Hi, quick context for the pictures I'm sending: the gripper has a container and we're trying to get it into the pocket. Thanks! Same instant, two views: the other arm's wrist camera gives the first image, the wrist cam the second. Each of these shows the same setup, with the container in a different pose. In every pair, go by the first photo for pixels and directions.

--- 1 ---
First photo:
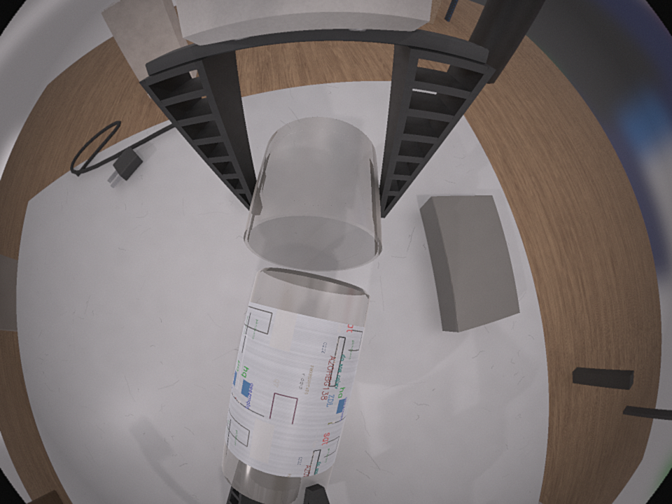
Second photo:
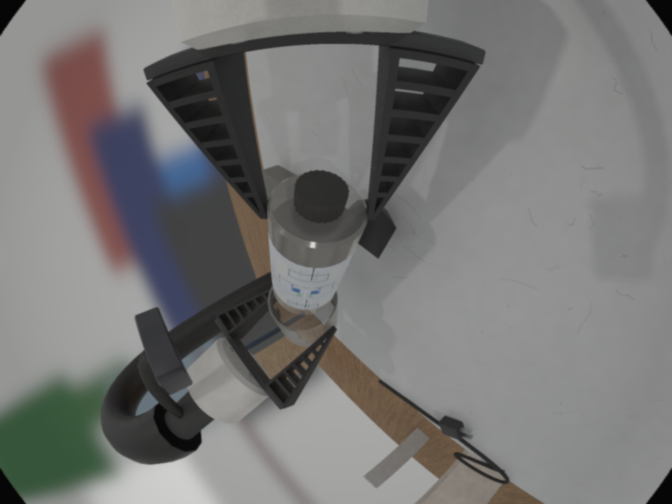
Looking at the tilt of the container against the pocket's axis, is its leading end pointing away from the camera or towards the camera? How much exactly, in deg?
Towards, 7°
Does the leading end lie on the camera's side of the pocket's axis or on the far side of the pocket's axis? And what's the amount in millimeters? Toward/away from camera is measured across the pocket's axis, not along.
Far side, 5.4 mm
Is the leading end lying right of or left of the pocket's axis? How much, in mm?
Right, 2.1 mm

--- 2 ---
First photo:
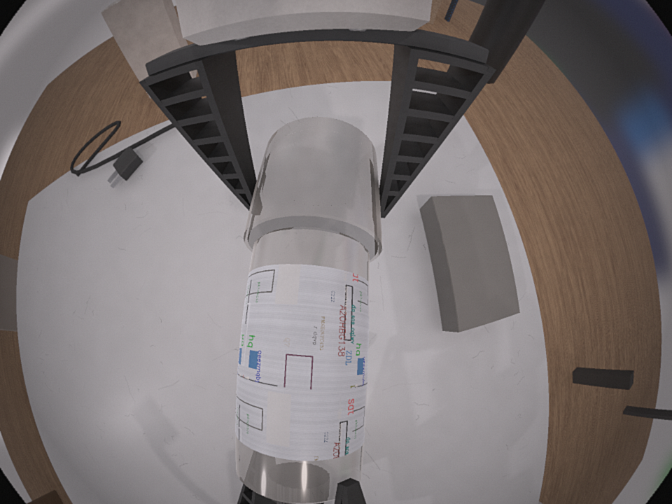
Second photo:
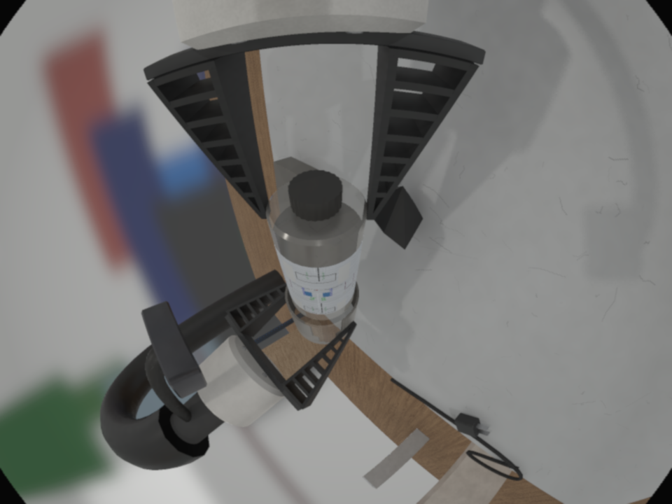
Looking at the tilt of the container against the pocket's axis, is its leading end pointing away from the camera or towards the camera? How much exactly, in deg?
0°
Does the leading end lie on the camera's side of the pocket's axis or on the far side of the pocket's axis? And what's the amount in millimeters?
Far side, 0.4 mm
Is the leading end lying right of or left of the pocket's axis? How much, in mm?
Left, 0.3 mm

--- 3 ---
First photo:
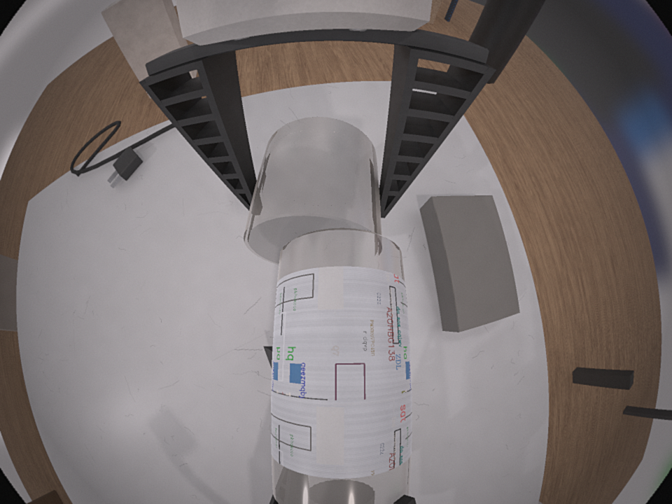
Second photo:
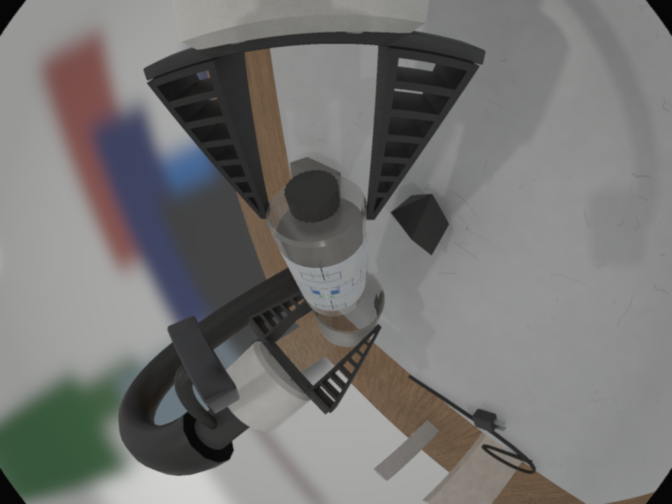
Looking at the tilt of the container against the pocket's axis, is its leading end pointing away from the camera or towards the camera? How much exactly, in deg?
Away, 3°
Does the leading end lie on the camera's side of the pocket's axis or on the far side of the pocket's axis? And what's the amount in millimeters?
Camera's side, 4.1 mm
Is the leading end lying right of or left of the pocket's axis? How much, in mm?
Right, 13.7 mm

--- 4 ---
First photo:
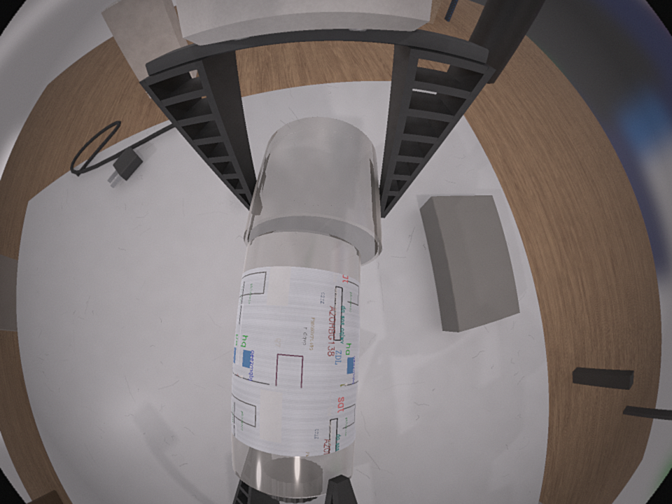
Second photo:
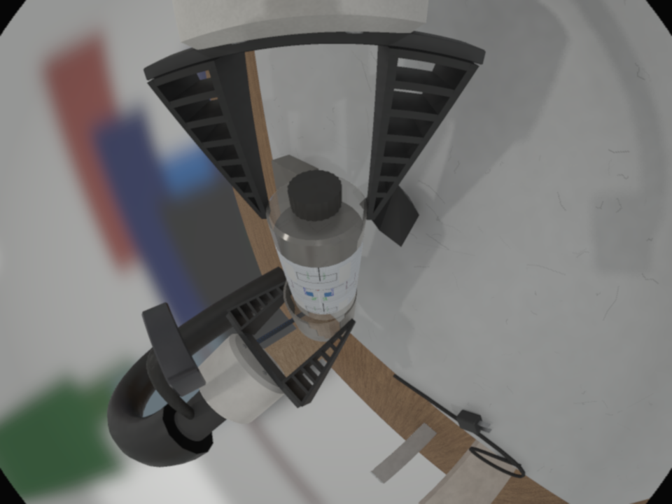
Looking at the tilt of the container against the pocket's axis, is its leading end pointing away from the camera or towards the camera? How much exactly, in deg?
Towards, 2°
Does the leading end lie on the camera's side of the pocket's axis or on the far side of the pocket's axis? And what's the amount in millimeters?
Far side, 2.6 mm
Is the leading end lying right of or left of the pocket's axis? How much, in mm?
Left, 3.9 mm

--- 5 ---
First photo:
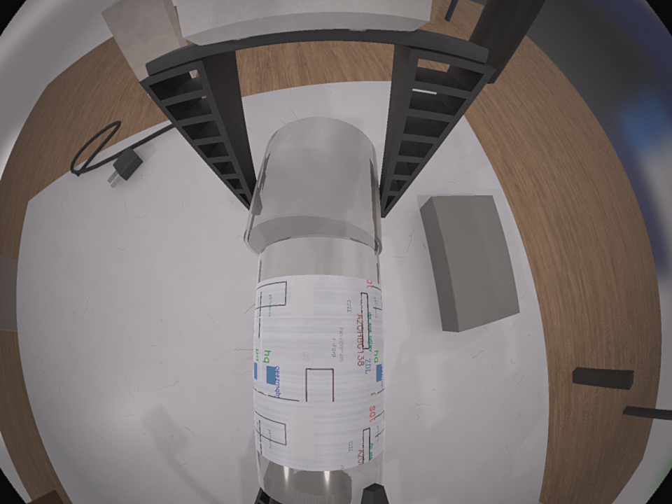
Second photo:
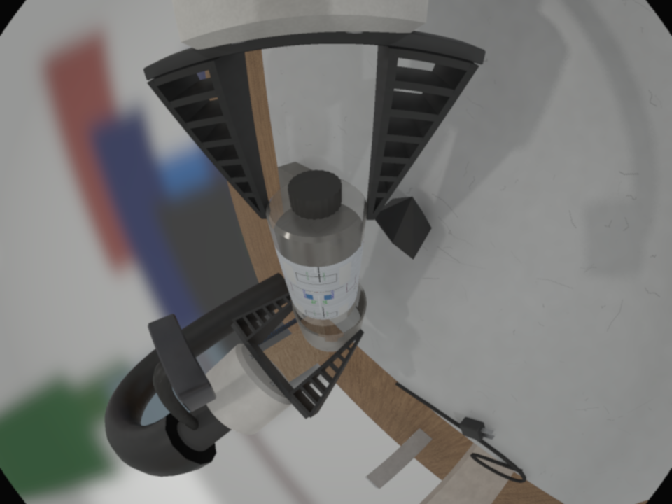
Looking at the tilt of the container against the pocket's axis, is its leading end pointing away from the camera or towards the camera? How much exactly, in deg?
Towards, 2°
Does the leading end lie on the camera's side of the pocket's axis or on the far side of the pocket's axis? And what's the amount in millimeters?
Camera's side, 2.3 mm
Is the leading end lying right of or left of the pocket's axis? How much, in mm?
Right, 3.7 mm
